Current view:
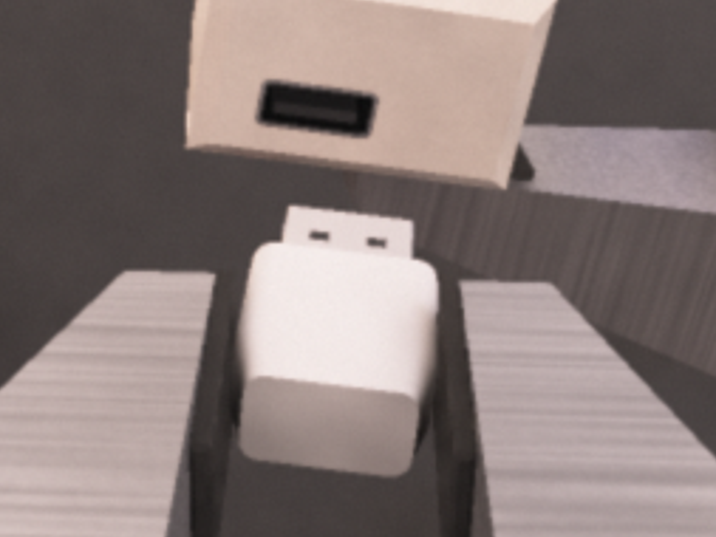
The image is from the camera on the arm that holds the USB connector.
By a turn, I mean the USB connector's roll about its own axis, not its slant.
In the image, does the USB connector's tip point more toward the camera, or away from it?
Away

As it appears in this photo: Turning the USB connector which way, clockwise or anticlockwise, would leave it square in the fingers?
Anticlockwise

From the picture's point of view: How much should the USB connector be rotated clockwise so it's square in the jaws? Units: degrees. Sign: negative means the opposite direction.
-5

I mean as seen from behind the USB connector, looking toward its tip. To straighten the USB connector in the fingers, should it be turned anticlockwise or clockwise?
Anticlockwise
